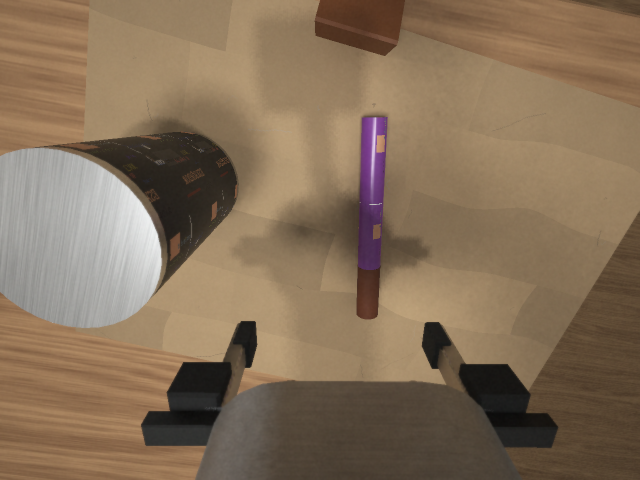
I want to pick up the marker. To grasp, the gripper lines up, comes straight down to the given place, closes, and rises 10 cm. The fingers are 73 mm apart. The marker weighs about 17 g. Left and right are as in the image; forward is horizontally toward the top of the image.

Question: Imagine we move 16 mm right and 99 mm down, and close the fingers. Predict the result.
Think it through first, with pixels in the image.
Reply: Open fingertips: (302, 250) and (404, 250)
Their height above the table: 6 mm
Way in: clear.
The fingers overlap it by 10 mm from their tips.
Width at the pads: 16 mm
Once gripped, the pads press on it head-on.
Weight: about 17 g
Center of mass: (370, 225), 19 mm horizontally from the middle of where it's gripped
The pads can hold that.
Answer: It's held firmly, and lifts cleanly.

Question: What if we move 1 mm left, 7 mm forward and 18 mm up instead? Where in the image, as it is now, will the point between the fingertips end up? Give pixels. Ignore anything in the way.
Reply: (341, 346)

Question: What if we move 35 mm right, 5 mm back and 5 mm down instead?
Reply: (415, 337)

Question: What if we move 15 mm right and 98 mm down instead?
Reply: (353, 251)

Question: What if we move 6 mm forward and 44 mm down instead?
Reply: (335, 276)

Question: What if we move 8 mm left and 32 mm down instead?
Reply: (321, 297)

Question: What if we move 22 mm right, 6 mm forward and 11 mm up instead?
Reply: (397, 337)

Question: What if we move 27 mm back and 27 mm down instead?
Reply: (336, 346)

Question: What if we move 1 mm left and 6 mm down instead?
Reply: (337, 326)
